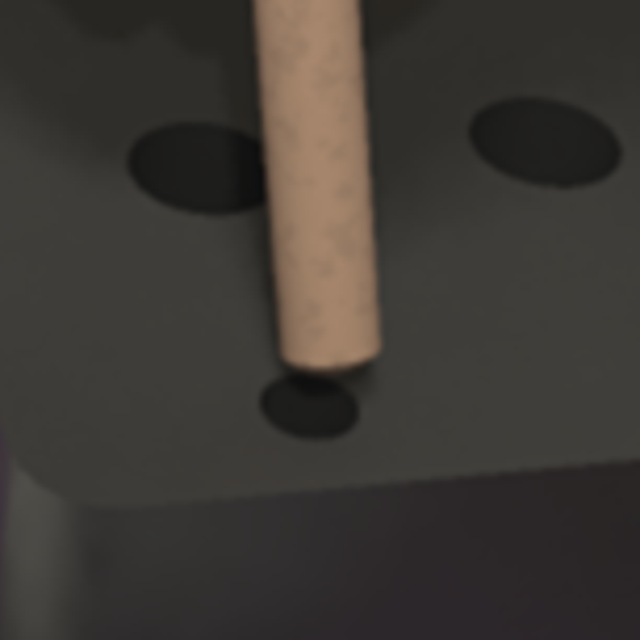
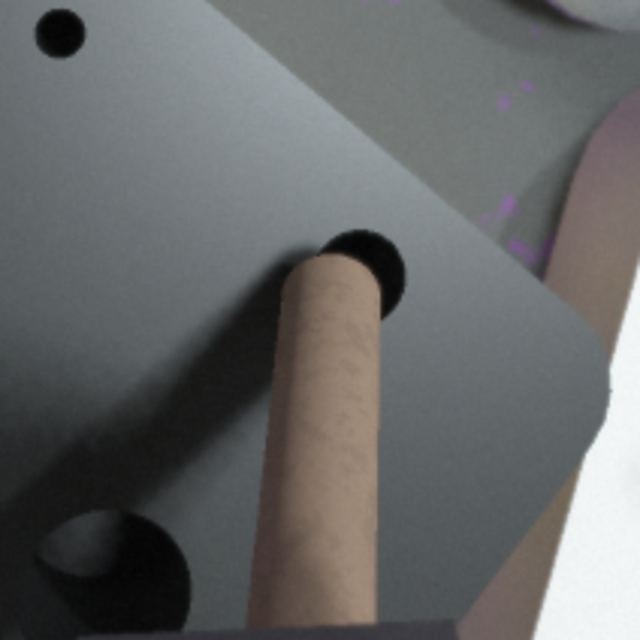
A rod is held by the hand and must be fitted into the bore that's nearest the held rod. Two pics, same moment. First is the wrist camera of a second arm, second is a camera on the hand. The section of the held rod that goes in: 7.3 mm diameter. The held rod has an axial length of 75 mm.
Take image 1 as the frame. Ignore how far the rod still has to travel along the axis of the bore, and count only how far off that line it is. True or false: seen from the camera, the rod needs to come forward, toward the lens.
True
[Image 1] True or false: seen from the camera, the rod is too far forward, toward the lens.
False
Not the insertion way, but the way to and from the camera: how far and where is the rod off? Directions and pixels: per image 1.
2.4 mm too far from the camera
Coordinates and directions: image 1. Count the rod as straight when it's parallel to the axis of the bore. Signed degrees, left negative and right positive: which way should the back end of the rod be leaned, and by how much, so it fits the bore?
+14°
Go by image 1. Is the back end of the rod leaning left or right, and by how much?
Left, 14°
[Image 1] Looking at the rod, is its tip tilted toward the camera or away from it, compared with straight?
toward
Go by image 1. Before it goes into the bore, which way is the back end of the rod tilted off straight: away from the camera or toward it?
The back end is tilted 20° away from the camera.
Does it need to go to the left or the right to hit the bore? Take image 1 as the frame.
left
